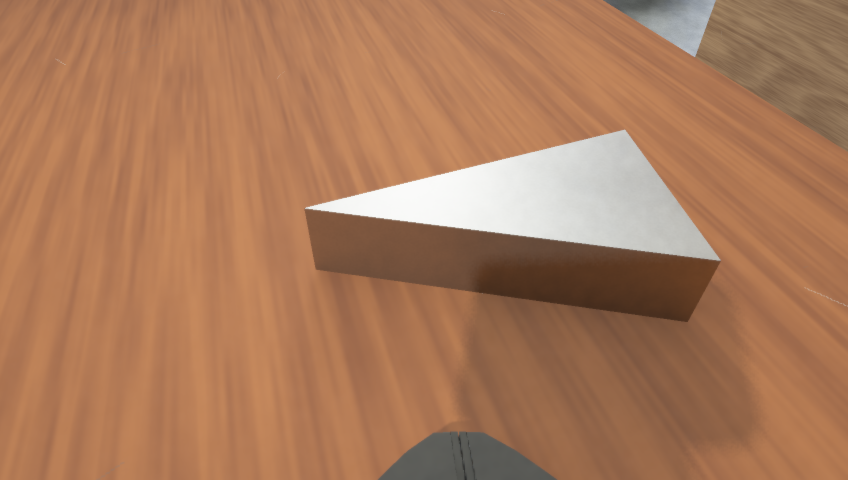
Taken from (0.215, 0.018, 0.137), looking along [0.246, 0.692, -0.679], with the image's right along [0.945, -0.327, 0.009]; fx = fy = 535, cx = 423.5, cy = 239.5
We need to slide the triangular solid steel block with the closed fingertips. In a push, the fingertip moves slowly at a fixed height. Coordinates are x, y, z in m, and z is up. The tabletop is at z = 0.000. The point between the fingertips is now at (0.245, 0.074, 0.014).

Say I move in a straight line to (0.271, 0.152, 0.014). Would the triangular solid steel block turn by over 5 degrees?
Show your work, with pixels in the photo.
The push goes from (458, 438) to (445, 217).
In the photo, it goes mostly up.
The center of mass is at (543, 224).
The push's line passes left of the center of mass.
Pushing up, left of the center of mass, turns it clockwise.
Answer: Yes.
